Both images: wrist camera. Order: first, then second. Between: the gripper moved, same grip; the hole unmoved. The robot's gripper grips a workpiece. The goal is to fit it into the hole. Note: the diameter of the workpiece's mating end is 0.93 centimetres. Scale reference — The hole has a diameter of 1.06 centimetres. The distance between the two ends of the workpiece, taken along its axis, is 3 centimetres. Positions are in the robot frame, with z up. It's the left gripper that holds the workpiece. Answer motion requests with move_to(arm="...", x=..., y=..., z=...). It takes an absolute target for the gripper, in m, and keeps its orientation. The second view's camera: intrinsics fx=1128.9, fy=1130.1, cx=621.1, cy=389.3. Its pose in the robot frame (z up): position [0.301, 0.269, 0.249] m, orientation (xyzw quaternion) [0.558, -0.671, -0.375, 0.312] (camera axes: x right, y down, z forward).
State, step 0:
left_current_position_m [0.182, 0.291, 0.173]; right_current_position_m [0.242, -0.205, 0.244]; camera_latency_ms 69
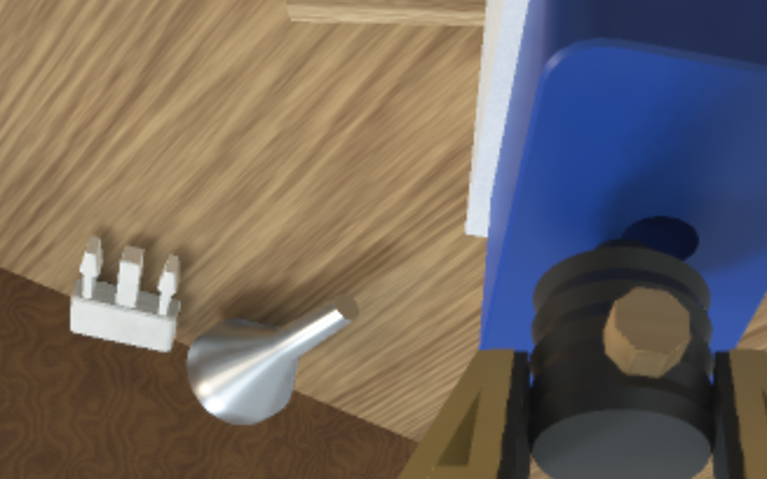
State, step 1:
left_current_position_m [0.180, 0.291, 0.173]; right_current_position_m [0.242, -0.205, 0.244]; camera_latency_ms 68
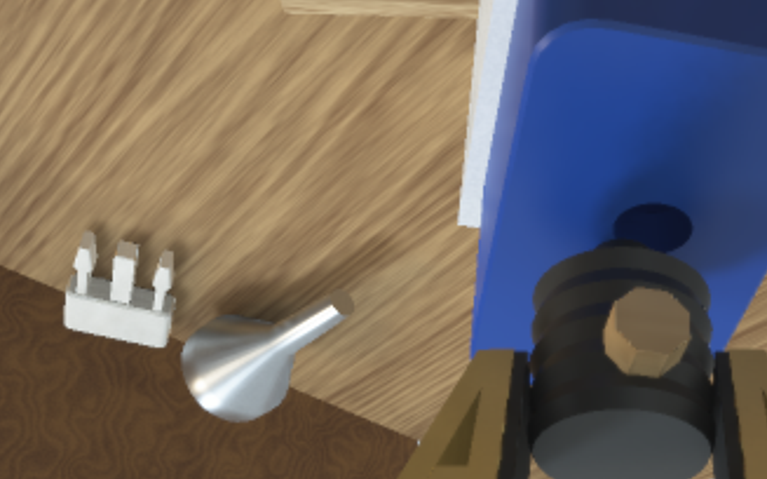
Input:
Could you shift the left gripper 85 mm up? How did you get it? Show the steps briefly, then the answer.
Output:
Now at [0.180, 0.291, 0.173]
Move by [0.000, 0.000, 0.085]
x: 0.180 + 0.000 = 0.180
y: 0.291 + 0.000 = 0.291
z: 0.173 + 0.085 = 0.258
Answer: move_to(arm="left", x=0.180, y=0.291, z=0.258)

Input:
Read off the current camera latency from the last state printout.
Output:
68 ms
